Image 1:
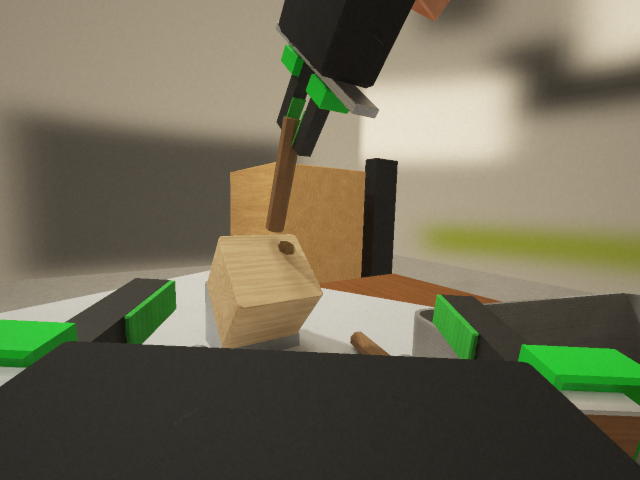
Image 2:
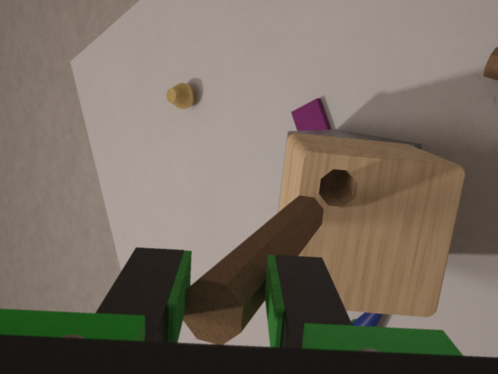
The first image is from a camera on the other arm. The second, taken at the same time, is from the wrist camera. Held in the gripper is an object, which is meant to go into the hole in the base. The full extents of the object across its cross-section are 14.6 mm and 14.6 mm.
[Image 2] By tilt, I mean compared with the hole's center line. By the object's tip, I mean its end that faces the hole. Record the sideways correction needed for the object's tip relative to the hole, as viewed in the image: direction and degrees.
Left, 21°

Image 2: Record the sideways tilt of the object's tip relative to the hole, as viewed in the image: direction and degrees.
Right, 21°

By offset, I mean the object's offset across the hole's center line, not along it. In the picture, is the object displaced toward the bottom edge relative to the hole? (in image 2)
Yes

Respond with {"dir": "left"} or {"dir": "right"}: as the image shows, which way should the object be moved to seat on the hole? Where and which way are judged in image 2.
{"dir": "right"}

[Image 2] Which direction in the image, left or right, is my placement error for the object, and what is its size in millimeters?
Left, 15 mm

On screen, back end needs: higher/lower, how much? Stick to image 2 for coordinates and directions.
Lower, 2°

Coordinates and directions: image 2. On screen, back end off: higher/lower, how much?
Higher, 2°

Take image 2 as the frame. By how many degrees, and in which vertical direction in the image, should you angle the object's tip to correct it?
2° up
